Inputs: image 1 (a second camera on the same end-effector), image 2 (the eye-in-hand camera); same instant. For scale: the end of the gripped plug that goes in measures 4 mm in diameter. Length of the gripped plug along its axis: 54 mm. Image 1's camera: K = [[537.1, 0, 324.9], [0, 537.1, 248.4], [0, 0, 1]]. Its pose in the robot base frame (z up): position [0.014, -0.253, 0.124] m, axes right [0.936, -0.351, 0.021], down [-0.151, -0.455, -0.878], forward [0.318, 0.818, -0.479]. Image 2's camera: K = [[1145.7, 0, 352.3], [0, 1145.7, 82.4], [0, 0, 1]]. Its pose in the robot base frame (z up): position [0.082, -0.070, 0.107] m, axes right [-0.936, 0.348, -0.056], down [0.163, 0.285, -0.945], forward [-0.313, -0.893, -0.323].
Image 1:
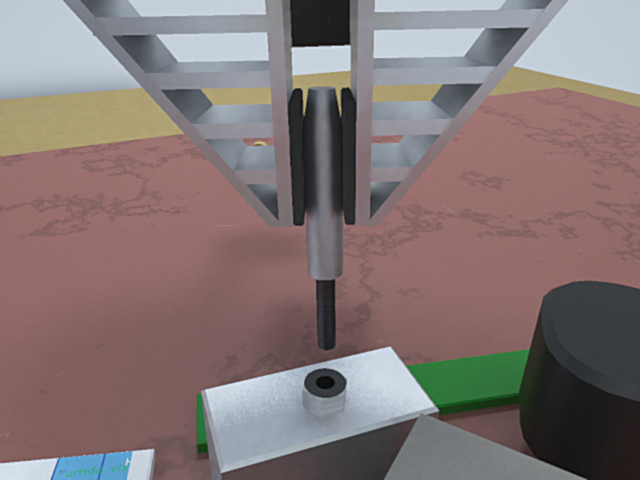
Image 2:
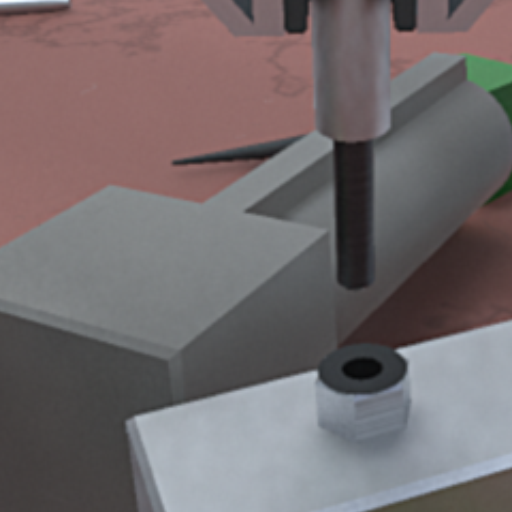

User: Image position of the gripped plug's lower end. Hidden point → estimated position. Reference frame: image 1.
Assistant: [326, 347]
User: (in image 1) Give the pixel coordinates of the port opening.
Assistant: [325, 382]
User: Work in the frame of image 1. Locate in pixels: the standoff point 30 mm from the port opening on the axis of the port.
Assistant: [328, 267]
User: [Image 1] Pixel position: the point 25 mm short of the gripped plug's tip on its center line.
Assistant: [324, 239]
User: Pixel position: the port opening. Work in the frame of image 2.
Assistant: [362, 368]
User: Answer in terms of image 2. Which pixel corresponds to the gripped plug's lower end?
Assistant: [355, 283]
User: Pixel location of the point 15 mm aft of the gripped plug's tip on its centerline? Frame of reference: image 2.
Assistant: [353, 152]
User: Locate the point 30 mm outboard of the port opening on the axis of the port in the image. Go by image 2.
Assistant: [345, 100]
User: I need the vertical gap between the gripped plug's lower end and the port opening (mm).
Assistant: 10.1
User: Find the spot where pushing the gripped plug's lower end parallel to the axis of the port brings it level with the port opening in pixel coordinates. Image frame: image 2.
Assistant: [361, 368]
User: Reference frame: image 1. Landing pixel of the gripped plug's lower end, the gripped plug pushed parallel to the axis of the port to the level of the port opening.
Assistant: [325, 382]
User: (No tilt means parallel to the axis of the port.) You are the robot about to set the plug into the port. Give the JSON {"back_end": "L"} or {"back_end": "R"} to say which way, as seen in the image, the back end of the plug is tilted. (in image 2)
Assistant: {"back_end": "R"}
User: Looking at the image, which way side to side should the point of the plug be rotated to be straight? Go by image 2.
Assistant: Right
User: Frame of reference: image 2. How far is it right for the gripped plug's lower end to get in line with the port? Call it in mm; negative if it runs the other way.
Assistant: 0.1
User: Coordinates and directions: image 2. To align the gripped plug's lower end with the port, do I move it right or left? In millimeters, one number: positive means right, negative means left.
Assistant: 0.1
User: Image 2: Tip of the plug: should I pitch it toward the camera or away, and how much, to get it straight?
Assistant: Toward, 5°
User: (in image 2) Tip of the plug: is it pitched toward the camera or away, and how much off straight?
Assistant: Away, 5°
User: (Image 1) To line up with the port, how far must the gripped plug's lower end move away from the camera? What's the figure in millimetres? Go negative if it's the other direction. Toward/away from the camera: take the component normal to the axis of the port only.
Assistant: 0.0
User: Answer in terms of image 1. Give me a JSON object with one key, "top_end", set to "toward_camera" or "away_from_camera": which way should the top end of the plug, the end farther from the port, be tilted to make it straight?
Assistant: {"top_end": "toward_camera"}
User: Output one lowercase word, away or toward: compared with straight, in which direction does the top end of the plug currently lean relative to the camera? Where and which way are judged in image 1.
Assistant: away
